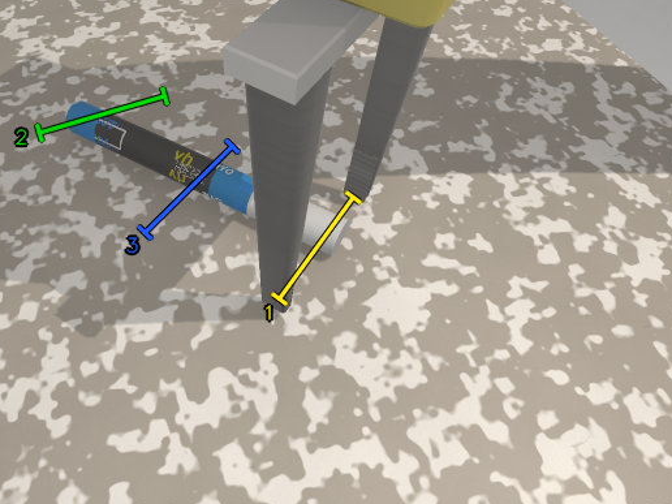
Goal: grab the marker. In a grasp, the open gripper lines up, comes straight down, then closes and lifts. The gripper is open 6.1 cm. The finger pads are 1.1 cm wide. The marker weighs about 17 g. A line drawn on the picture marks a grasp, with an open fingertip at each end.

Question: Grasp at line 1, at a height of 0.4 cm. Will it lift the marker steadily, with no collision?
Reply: Yes
